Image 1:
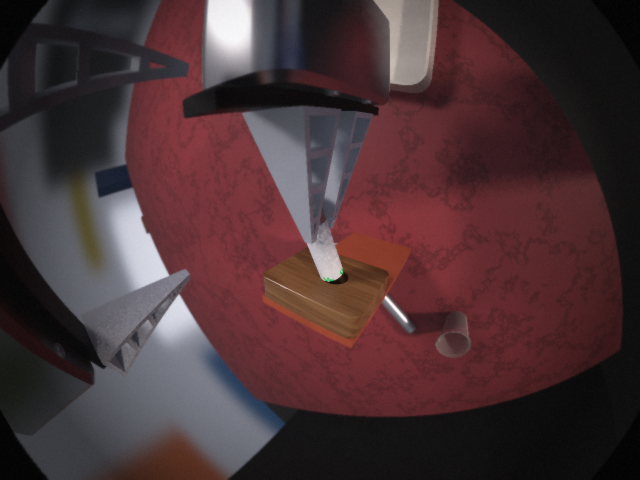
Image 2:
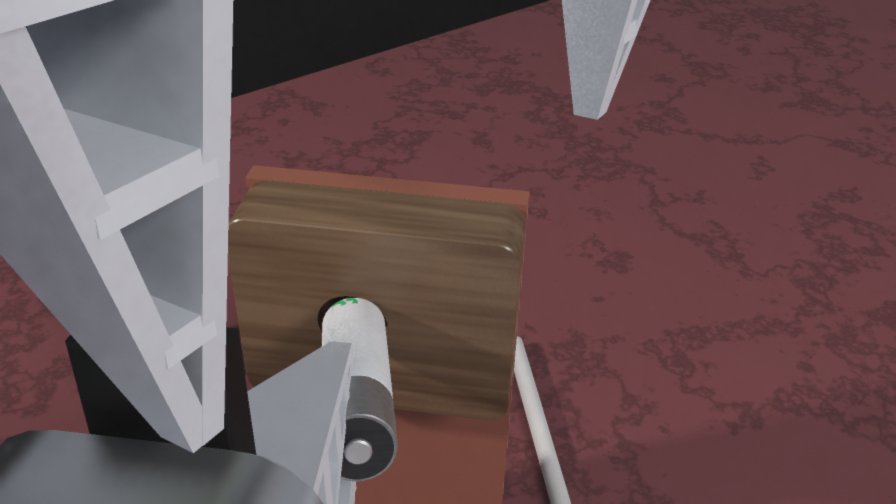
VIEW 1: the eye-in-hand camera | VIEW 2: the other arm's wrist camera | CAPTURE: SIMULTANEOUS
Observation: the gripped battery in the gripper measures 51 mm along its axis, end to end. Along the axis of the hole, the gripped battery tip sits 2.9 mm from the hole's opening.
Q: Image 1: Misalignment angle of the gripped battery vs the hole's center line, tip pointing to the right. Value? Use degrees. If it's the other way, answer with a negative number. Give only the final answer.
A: 19

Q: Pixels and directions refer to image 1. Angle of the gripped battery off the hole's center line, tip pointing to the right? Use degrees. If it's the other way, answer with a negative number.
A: 19

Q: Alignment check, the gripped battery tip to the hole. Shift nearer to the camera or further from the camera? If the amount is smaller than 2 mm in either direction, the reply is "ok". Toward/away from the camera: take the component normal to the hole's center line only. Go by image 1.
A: ok

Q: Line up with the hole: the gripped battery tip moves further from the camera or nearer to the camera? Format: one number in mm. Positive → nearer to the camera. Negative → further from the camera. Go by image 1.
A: -1.6

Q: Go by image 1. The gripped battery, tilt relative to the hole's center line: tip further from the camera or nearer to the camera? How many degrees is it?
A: Further, 7°

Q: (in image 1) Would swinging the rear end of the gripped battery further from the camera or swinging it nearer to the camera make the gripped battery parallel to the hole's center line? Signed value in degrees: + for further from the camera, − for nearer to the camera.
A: 7

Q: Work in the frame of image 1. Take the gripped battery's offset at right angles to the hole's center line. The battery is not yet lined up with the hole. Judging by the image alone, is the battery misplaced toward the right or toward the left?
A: Toward the left

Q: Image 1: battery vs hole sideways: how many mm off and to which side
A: 2.0 mm, left
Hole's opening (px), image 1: (335, 276)
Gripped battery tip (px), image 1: (331, 273)
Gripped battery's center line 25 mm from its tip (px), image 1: (319, 239)
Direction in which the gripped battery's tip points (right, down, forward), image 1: [0.30, 0.83, 0.47]
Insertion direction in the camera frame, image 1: [-0.04, 0.91, 0.42]
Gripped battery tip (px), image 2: (353, 325)
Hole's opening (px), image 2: (352, 324)
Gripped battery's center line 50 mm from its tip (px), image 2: (358, 449)
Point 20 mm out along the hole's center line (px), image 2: (331, 384)
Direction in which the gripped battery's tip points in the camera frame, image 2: [-0.11, -0.37, 0.92]
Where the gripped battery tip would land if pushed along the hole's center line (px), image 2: (356, 317)
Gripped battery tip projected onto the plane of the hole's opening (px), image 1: (331, 277)
